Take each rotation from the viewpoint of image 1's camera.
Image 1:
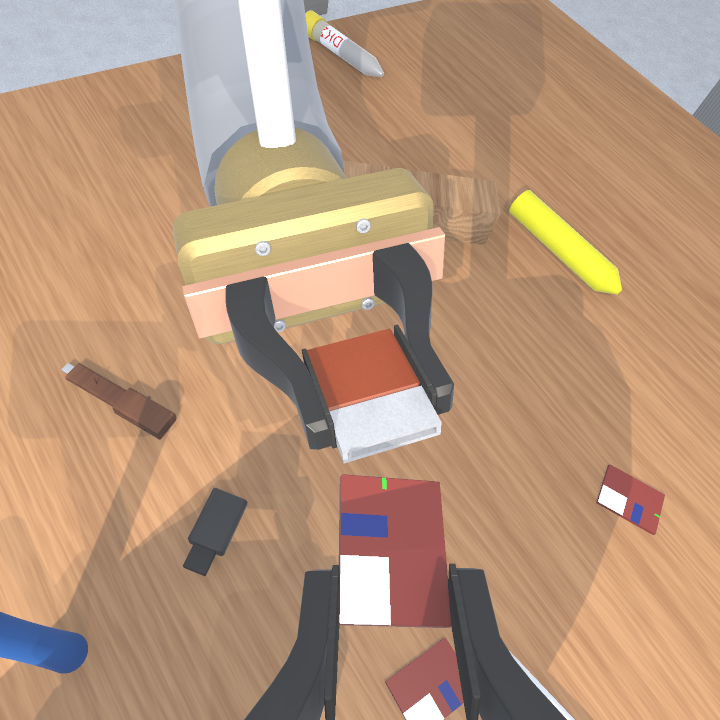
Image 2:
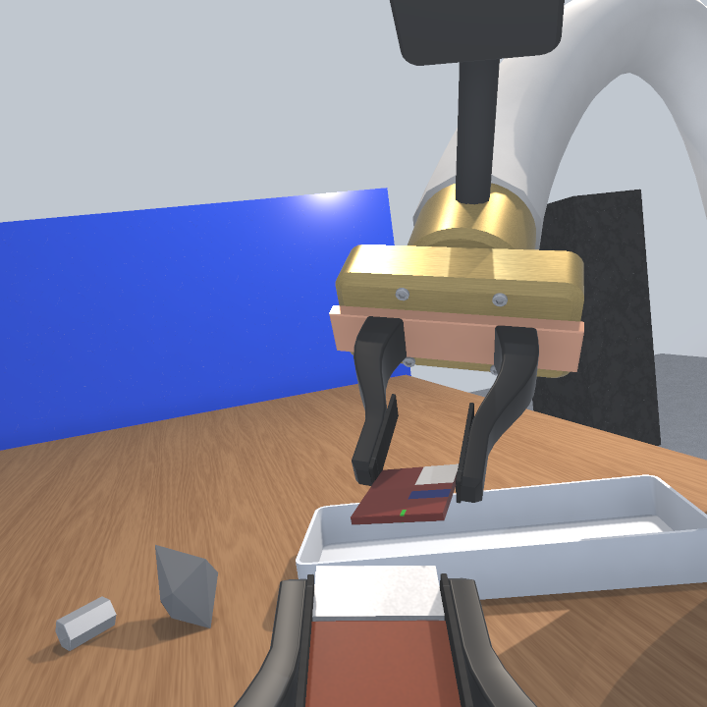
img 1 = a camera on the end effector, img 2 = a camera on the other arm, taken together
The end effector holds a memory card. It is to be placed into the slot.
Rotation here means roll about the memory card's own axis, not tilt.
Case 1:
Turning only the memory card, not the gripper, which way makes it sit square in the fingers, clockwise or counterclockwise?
counterclockwise
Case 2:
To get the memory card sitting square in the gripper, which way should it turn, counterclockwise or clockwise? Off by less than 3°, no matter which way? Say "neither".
counterclockwise
